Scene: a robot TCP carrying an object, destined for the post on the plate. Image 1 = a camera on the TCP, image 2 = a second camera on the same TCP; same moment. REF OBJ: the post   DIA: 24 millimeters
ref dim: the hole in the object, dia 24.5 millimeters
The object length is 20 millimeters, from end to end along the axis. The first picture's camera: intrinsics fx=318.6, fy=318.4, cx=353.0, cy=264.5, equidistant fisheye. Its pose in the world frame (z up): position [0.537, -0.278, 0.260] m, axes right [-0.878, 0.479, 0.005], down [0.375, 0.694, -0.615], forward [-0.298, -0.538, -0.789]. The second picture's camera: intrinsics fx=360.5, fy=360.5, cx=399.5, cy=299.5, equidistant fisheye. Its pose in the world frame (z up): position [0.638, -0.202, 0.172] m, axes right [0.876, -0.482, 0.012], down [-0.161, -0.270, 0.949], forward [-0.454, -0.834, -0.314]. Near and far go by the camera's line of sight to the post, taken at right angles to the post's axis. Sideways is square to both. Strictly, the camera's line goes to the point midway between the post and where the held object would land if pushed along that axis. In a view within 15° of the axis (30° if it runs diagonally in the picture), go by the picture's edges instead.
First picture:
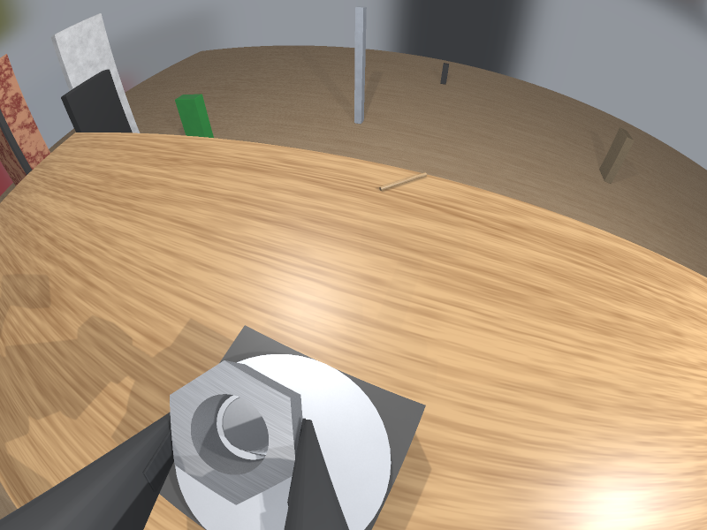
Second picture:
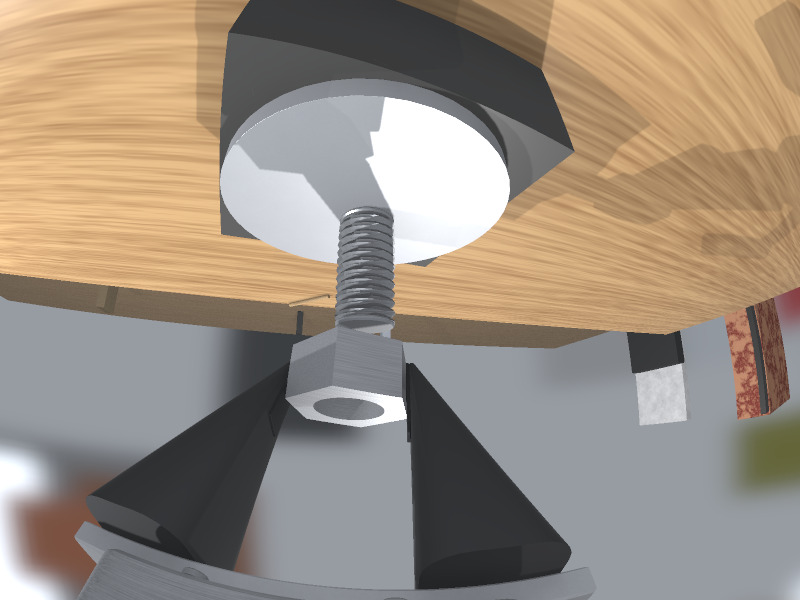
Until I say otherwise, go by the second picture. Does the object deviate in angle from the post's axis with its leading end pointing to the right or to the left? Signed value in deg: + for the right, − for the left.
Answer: 3
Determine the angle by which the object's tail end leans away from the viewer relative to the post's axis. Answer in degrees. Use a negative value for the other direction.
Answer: -17
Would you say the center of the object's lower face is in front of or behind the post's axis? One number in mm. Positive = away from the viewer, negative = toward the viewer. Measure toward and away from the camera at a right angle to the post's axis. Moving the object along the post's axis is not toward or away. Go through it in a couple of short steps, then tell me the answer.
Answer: The second picture: leading end at [352, 357], post at [364, 327]
The first picture: leading end at [248, 426], post at [248, 422]
Let g be the gap along the axis, d the offset away from the second picture's camera, and s the offset to the right in the second picture
s ≈ -4.5 mm
In the second picture it looks 11.1 mm out along the axis: 0.97 g + 0.24 d = 11.1
In the first picture it looks 1.3 mm across the axis (down is positive): -0.95 d + 0.32 s = 1.3
Solving: g = 12.2 mm, d = -2.9 mm
Final answer: -2.9
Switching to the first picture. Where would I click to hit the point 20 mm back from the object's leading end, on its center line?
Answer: [228, 435]
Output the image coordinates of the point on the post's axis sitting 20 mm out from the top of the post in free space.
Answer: [231, 411]
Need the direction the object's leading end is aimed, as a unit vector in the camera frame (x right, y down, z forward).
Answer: [-0.01, 0.35, 0.94]
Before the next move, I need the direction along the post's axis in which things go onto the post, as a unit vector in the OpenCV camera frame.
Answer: [0.00, 0.61, 0.79]
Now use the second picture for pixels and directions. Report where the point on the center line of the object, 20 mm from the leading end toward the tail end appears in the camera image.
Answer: [348, 408]
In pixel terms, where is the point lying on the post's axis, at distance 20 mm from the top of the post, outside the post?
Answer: [364, 379]
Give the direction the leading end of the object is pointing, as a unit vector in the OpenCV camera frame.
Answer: [0.00, -0.81, 0.58]
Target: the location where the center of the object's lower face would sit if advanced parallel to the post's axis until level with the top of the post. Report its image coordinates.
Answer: [352, 325]
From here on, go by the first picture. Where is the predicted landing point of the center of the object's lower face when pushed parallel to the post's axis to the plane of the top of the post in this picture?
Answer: [258, 431]
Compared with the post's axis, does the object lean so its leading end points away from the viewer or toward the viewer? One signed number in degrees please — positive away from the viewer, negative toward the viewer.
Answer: 8
